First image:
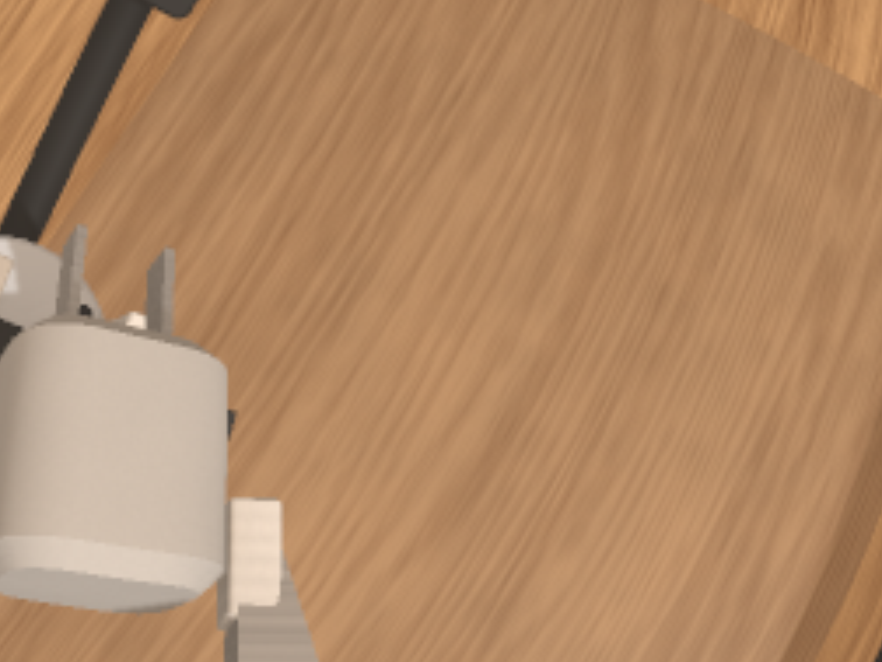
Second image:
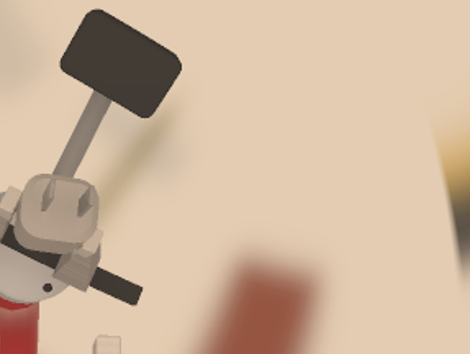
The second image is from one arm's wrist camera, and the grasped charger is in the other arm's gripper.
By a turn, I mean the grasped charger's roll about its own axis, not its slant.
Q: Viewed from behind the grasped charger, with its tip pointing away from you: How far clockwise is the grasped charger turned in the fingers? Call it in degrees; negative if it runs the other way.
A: +18
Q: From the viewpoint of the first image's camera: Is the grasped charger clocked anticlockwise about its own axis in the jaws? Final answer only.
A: no
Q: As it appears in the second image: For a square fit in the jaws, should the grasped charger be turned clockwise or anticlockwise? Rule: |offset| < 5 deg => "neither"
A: clockwise
